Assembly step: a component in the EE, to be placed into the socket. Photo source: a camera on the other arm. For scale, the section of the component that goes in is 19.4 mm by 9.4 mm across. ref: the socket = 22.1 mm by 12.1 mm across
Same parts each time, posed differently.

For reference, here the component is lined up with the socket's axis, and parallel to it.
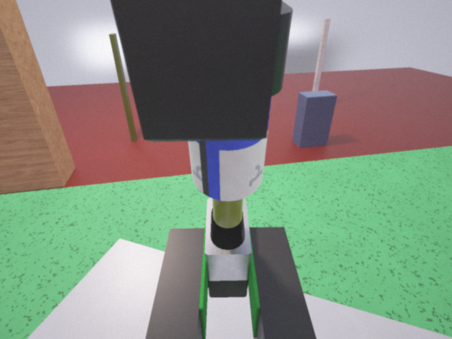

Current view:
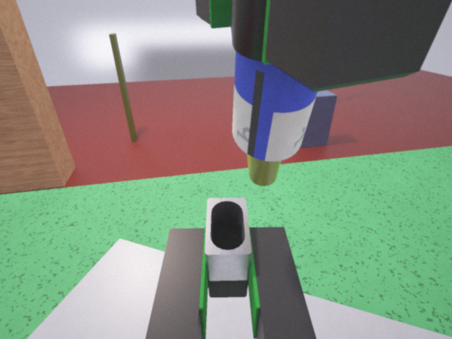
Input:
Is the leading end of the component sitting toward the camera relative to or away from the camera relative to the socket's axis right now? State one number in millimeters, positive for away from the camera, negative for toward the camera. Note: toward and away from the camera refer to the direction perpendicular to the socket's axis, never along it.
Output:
12.7
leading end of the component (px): (260, 165)
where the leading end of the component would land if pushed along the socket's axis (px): (257, 199)

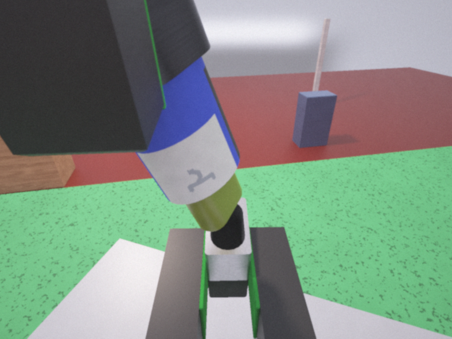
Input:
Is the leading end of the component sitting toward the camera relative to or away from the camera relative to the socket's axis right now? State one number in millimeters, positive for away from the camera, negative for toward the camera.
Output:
-4.8
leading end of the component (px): (222, 207)
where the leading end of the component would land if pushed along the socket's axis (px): (222, 234)

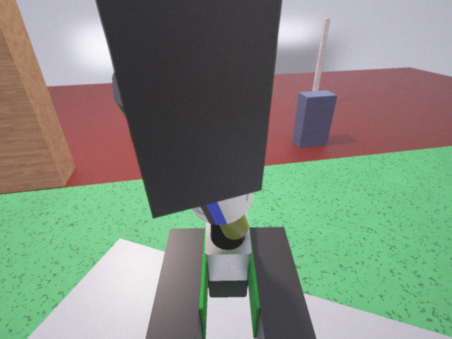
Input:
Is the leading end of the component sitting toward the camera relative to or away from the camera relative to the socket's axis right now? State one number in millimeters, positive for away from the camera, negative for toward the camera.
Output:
1.5
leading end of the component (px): (230, 217)
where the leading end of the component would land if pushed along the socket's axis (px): (230, 220)
